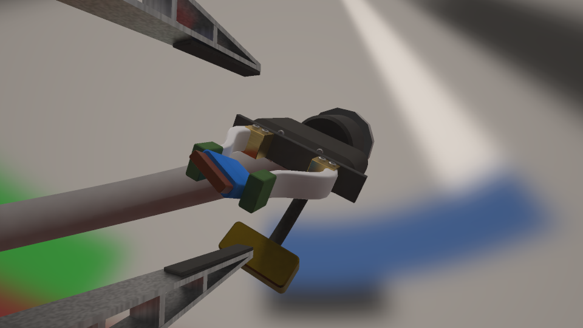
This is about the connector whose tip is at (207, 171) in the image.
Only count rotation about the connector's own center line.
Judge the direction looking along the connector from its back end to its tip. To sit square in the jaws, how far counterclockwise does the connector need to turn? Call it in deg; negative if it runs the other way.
-18.9
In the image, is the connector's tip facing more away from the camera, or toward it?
Toward
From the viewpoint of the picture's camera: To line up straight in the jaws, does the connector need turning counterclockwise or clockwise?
Counterclockwise
